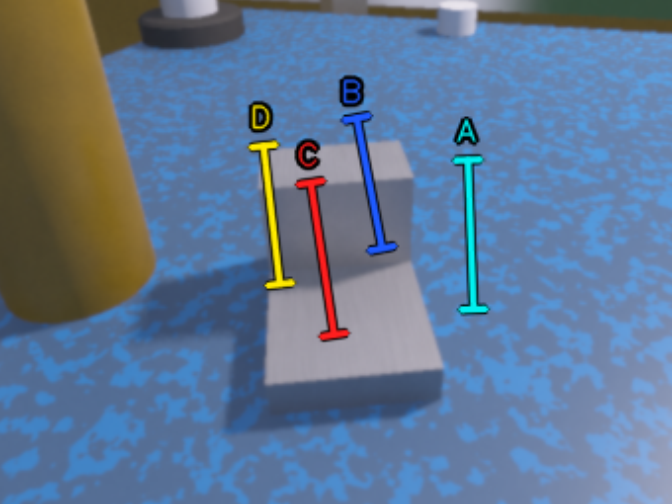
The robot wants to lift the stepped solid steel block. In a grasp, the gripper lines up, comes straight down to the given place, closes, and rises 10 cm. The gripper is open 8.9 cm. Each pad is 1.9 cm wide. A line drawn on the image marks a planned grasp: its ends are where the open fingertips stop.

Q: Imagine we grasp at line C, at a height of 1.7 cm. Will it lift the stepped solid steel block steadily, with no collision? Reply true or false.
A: true
